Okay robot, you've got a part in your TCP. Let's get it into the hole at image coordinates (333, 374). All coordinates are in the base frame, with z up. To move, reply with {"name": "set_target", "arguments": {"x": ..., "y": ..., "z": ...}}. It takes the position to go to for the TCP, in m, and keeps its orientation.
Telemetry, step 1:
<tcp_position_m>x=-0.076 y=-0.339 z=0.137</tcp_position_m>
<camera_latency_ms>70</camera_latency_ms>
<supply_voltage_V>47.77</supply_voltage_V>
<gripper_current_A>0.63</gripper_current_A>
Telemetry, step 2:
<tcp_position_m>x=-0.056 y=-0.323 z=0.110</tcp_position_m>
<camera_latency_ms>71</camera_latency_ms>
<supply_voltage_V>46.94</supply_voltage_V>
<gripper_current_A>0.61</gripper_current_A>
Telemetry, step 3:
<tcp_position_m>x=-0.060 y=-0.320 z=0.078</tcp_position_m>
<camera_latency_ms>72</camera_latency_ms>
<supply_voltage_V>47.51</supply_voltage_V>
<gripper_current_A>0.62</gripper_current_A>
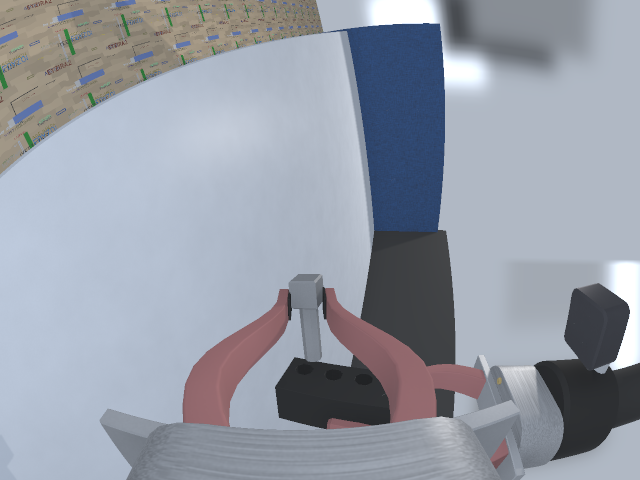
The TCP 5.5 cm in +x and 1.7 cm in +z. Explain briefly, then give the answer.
Now at x=-0.060 y=-0.320 z=0.078
Move by x=0.055 y=0.000 z=0.017
x: -0.060 + 0.055 = -0.005
y: -0.320 + 0.000 = -0.320
z: 0.078 + 0.017 = 0.095
So: {"name": "set_target", "arguments": {"x": -0.005, "y": -0.320, "z": 0.095}}

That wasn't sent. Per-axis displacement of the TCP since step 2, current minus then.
x=-0.004 y=0.003 z=-0.032

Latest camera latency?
72 ms
